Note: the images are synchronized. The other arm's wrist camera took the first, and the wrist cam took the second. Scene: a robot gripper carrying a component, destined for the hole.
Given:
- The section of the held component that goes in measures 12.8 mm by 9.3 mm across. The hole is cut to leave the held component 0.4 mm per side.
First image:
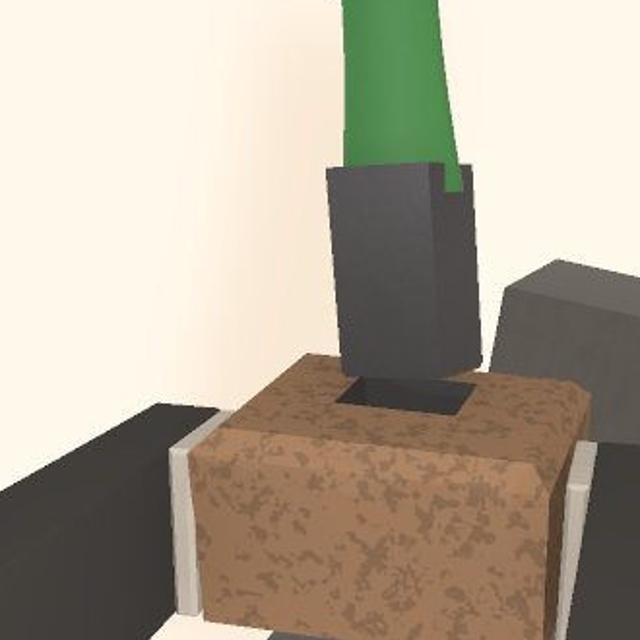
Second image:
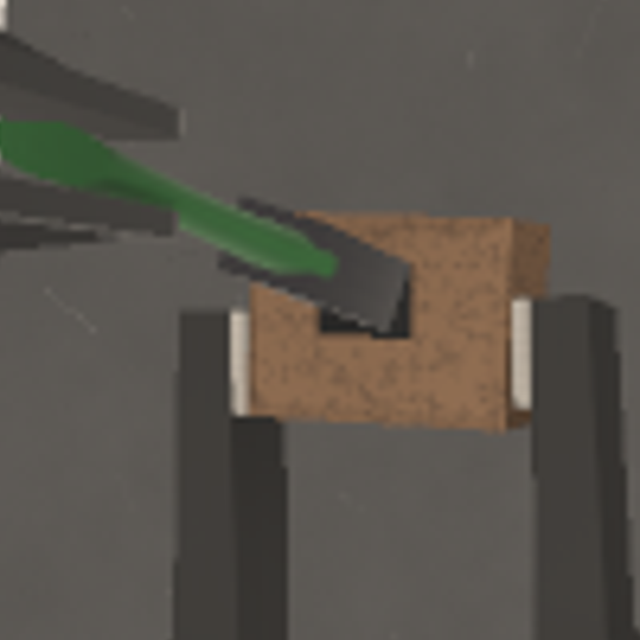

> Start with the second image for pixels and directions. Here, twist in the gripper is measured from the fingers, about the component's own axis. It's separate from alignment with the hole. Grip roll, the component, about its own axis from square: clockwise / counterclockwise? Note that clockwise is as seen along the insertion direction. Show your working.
Across its leading end, its midline runs from (349,316) to (371,253)
Square in the fingers, that would run from (356,317) to (363,251)
So it's rolled about 14° clockwise
Final answer: clockwise
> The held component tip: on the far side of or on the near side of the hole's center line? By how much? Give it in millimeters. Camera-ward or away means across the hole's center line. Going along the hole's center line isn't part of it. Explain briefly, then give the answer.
The second image: leading end at (360,284), hole at (364,299)
The first image: leading end at (413,372), hole at (408,392)
Let g be the gap along the axis, d the offset away from the second image's camera, and s the offset downward in the second image
s ≈ -1.9 mm
In the second image it looks 0.5 mm out along the axis: 0.36 g + 0.93 d + 0.01 s = 0.5
In the first image it looks 2.3 mm out along the axis: 0.93 g + 0.1 d - 0.36 s = 2.3
Solving: g = 1.8 mm, d = -0.1 mm
Final answer: 0.1 mm to the near side
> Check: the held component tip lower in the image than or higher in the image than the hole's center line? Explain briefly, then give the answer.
Leading end at (360,284), hole at (364,299)
Gap along the axis ≈ 1.8 mm
Pushed straight in, it lands at (365,284)
Its miss has a component of 14.6 px toward the top of the picture
Scale that way ≈ 7.56 px/mm
Offset = 14.6 / 7.56 = 1.9 mm
Final answer: higher
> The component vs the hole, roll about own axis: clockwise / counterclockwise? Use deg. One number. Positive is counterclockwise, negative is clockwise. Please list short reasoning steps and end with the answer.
Across its leading end, its midline runs from (349,316) to (371,253)
Matched to the hole, that would run from (357,317) to (363,251)
So it's rolled about 15° clockwise
Final answer: -15
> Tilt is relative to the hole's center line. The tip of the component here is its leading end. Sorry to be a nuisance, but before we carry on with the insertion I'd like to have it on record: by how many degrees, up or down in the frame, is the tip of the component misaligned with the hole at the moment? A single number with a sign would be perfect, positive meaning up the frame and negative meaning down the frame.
-11°
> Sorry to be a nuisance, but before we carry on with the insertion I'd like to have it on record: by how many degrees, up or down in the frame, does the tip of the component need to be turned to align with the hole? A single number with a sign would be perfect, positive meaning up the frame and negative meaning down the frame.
+11°
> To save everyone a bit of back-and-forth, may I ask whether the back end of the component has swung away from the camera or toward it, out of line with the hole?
Away
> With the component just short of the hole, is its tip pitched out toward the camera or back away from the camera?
Out toward the camera
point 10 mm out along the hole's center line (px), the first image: (407,307)
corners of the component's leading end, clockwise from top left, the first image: (345,376), (389,365), (479,368), (439,380)
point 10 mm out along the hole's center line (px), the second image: (336,299)
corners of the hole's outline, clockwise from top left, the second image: (317,259), (413,263), (411,339), (316,334)
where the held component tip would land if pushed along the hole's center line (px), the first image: (413,386)
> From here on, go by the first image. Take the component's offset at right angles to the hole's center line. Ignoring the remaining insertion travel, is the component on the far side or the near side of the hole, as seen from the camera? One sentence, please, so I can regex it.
It is on the far side.
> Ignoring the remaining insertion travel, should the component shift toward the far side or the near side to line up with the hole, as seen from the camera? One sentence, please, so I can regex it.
It should shift toward the near side.
